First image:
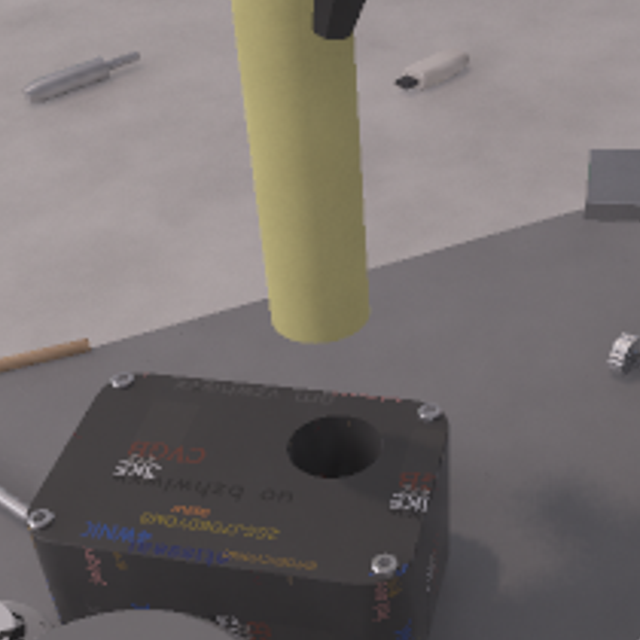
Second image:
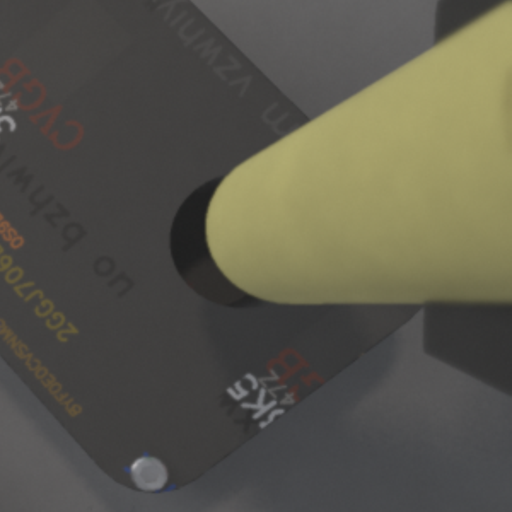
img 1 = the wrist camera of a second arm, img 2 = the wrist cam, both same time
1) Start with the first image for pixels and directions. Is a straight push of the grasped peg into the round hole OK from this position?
Yes. It's lined up and straight, so push it straight in.
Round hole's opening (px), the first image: (334, 446)
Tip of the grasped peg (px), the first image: (320, 314)
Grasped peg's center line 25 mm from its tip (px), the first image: (310, 208)
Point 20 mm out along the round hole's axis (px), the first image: (328, 378)
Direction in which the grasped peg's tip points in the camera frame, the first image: [0.07, 0.70, 0.71]
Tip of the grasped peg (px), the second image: (291, 225)
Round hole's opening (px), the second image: (243, 240)
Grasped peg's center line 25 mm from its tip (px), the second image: (340, 212)
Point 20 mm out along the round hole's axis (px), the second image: (268, 233)
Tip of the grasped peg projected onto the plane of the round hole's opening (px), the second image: (240, 239)
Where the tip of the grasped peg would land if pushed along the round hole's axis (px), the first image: (332, 446)
